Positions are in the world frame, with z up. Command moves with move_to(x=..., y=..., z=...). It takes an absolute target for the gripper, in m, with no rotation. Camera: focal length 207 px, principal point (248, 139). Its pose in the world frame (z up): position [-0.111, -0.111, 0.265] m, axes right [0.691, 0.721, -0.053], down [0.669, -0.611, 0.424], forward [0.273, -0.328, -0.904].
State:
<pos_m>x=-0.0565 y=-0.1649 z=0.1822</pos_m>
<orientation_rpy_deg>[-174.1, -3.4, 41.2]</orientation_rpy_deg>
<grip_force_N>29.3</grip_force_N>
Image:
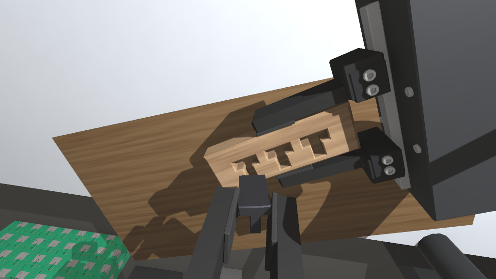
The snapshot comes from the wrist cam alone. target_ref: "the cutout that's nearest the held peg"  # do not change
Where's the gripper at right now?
x=-0.0565 y=-0.1649 z=0.1822
